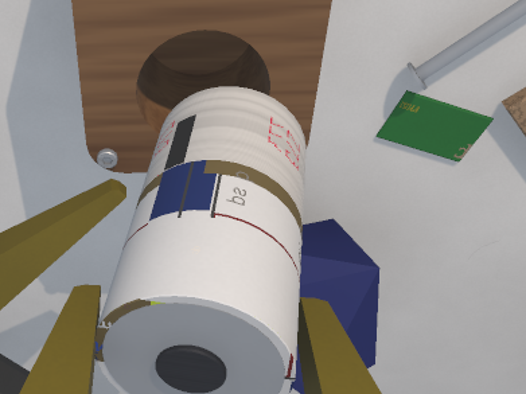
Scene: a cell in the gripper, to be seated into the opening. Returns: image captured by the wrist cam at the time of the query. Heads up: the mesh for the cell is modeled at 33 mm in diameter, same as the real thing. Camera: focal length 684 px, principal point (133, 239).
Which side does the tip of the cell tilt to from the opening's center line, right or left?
right

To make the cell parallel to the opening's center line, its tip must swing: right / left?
left

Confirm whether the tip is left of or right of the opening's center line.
right

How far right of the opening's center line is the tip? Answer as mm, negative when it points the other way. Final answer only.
5.6

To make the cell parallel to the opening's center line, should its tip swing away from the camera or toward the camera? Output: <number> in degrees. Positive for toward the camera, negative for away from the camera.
1

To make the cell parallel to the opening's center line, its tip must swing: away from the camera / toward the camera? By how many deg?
1° toward

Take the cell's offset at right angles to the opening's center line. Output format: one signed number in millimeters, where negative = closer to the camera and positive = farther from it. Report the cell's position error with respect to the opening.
1.3

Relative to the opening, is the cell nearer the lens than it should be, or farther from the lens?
Farther
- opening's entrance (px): (202, 92)
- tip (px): (231, 150)
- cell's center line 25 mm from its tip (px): (217, 222)
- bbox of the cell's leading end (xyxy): [159, 85, 306, 206]
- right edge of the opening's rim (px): (270, 85)
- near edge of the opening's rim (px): (196, 30)
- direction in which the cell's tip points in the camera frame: [0.21, -0.67, 0.72]
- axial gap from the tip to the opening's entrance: 23.9 mm
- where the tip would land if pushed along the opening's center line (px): (225, 94)
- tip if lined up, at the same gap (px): (205, 148)
